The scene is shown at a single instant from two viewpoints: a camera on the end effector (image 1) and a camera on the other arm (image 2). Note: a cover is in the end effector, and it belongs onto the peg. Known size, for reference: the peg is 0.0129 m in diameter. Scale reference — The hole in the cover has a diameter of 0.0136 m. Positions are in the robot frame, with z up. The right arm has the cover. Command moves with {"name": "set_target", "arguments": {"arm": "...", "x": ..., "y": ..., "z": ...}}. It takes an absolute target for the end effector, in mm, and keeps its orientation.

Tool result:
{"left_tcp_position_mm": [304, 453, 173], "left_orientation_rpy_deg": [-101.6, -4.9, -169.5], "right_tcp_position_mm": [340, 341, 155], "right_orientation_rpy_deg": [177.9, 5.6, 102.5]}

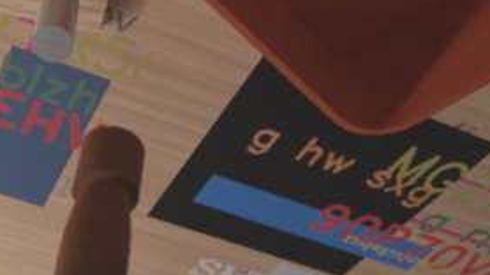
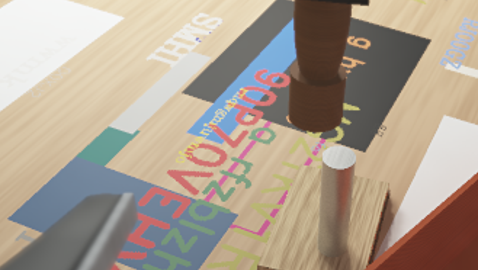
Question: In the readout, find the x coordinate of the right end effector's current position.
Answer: 340 mm

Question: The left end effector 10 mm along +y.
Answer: {"name": "set_target", "arguments": {"arm": "left", "x": 304, "y": 463, "z": 173}}
